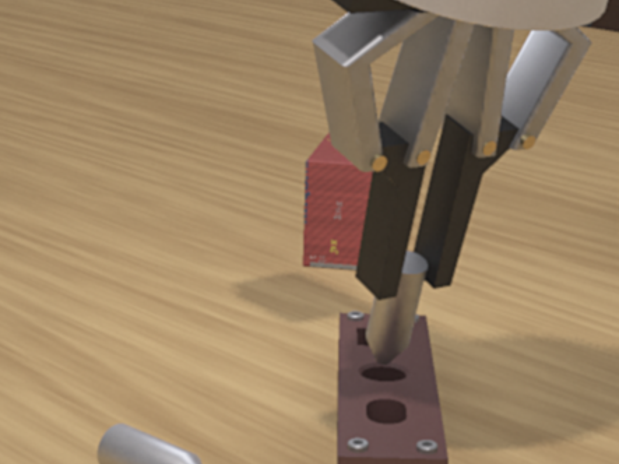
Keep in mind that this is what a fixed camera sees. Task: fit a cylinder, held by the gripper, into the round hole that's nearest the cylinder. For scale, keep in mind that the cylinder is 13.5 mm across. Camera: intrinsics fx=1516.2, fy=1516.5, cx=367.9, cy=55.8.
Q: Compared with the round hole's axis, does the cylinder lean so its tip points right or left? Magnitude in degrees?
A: Left, 9°

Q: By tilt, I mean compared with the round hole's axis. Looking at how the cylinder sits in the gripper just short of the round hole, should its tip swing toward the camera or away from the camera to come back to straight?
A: Its tip should swing 13° toward the camera.

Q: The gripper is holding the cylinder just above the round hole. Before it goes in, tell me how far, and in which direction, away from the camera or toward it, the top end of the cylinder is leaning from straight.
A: 13 degrees, toward the camera

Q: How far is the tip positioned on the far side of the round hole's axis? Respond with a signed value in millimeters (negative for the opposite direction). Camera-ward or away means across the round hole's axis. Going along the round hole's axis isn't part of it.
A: -0.9
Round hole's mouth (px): (383, 371)
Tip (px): (382, 360)
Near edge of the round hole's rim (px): (383, 380)
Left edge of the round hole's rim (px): (361, 370)
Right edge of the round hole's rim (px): (406, 372)
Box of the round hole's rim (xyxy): [361, 363, 406, 380]
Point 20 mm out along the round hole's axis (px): (386, 309)
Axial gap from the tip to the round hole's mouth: 3.9 mm
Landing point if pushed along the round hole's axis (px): (382, 372)
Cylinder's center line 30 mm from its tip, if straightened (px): (386, 266)
